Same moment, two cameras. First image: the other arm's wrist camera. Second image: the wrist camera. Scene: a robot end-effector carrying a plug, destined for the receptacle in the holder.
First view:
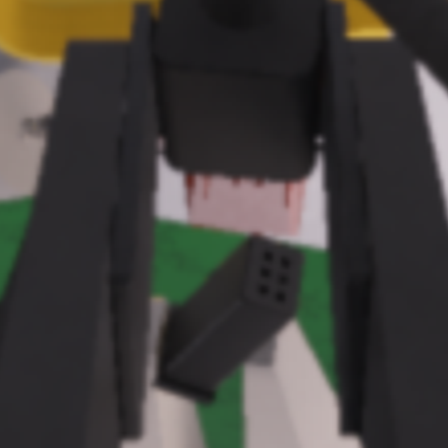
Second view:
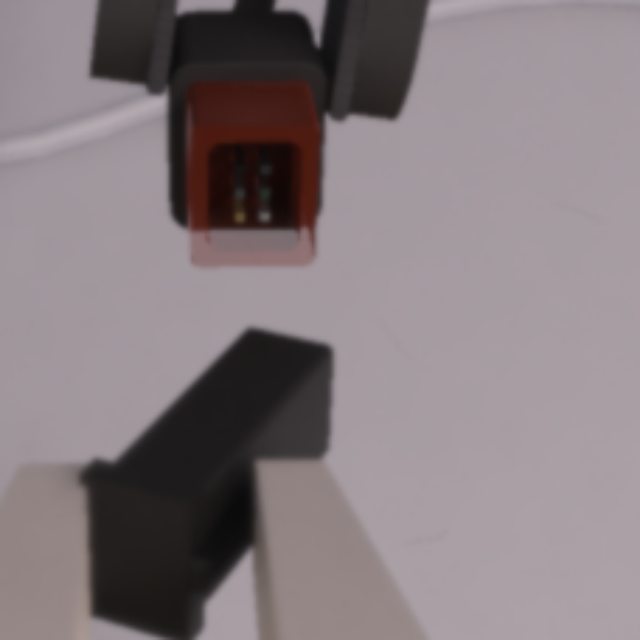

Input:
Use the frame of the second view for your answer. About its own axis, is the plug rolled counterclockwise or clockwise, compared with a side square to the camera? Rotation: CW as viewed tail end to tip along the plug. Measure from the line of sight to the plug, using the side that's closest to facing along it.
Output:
Counterclockwise
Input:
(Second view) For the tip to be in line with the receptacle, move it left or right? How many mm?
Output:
0 mm
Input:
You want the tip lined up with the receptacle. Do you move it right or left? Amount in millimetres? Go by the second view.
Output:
0 mm
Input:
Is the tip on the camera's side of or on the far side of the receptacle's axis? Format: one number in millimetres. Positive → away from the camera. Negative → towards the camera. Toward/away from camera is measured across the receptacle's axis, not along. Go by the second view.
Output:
+4
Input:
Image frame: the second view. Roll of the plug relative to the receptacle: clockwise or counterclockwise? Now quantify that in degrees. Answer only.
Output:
0 degrees
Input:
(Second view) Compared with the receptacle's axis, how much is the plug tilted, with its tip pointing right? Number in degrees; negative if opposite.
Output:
+27
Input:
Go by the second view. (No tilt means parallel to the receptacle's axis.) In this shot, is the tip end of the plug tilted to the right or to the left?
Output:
It's tilted to the right.
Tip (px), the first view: x=274, y=274
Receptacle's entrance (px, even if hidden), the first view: x=251, y=176
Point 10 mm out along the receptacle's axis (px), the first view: x=255, y=237
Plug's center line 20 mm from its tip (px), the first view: x=194, y=349
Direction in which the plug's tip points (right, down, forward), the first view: [0.45, -0.53, -0.72]
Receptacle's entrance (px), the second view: x=254, y=198
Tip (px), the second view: x=288, y=388
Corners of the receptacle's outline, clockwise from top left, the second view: x=207, y=142, x=302, y=141, x=298, y=251, x=206, y=252
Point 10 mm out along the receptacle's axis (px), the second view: x=261, y=253
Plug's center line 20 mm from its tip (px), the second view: x=151, y=542
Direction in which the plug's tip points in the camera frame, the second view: [0.46, -0.45, 0.77]
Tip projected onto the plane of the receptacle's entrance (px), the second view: x=267, y=244
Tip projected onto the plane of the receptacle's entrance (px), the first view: x=270, y=142
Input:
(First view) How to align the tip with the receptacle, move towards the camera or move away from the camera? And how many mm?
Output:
Towards, 4 mm
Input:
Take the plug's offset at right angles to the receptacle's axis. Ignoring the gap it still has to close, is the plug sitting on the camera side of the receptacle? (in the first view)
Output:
No
